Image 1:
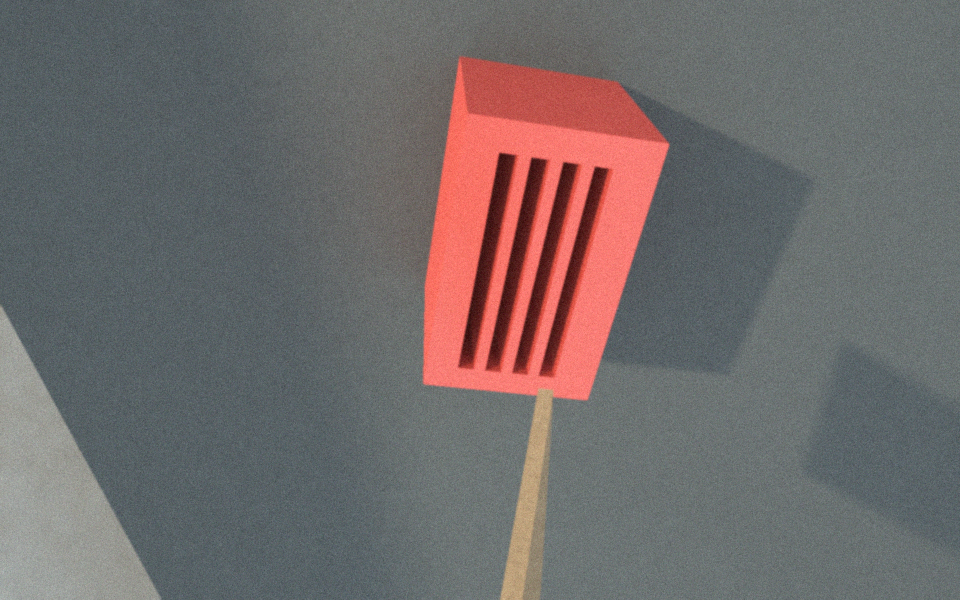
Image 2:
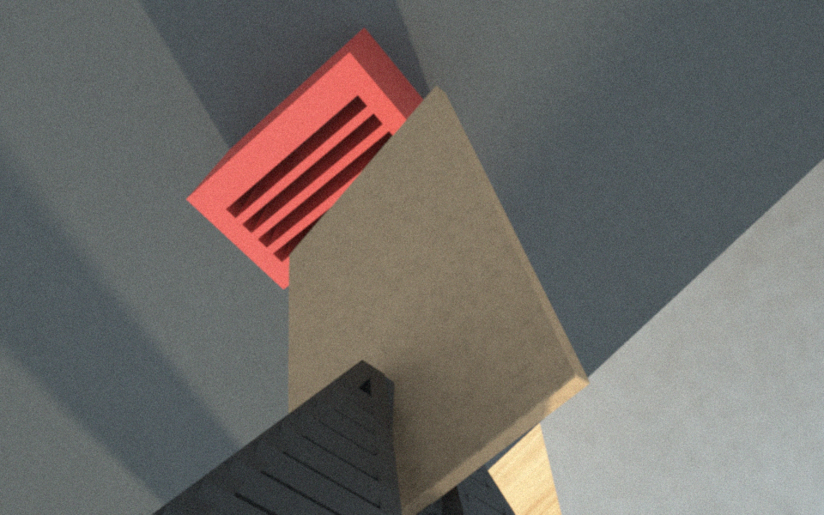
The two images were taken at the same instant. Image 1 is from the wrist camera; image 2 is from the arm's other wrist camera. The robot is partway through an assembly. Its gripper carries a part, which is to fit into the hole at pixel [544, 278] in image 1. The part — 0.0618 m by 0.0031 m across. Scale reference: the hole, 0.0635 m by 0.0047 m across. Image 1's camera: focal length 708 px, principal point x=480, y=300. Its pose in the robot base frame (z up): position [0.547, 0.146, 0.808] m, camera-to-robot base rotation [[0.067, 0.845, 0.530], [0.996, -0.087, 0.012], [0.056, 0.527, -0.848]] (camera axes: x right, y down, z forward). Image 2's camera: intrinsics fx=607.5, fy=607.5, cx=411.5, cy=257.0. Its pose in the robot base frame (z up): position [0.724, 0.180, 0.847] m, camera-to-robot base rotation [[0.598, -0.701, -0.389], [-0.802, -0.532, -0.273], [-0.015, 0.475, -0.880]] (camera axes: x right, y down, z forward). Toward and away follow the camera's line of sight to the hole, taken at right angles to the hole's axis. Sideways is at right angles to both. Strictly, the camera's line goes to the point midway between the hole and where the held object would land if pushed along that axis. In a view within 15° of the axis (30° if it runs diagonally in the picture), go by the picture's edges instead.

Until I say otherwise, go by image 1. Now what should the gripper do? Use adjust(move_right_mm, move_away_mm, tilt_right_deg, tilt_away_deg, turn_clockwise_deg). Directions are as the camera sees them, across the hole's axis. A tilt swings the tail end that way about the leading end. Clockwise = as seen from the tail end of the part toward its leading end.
adjust(11.8, -26.6, 13, 4, 10)
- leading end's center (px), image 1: x=539, y=498
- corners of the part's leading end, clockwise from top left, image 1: x=538, y=387, x=553, y=389, x=540, y=589, x=528, y=587
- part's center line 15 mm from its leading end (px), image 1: x=531, y=552
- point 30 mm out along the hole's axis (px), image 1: x=561, y=345
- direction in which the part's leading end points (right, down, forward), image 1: [0.18, -0.51, 0.84]
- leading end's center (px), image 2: x=361, y=179
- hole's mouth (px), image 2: x=309, y=176
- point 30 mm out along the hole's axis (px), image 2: x=293, y=211
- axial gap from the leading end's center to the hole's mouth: 48 mm
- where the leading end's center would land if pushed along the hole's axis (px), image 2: x=374, y=126
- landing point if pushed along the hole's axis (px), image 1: x=517, y=366

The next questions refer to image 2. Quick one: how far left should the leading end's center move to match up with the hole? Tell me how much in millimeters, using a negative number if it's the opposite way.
15

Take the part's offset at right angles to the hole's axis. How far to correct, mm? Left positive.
15 mm
